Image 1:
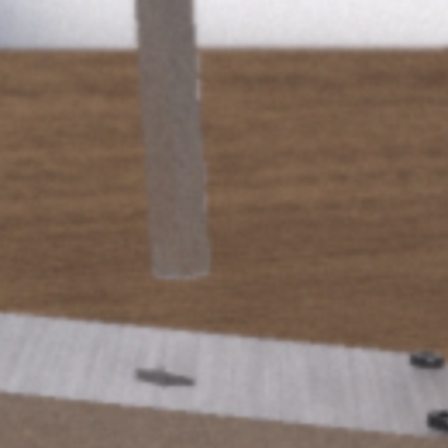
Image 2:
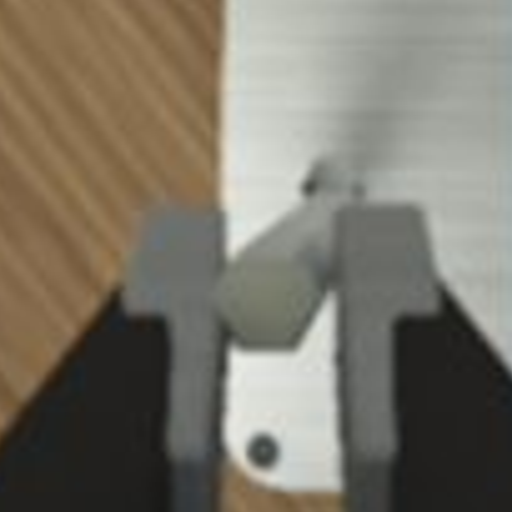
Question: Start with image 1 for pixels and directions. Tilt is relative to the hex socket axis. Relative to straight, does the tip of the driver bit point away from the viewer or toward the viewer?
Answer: away

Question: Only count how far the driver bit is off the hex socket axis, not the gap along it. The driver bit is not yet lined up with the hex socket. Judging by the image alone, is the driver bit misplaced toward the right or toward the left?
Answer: Toward the right

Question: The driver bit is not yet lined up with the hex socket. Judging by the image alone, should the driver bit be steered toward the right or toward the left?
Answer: Toward the left

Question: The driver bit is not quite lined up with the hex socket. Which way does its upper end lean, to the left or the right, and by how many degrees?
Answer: To the left, 8°
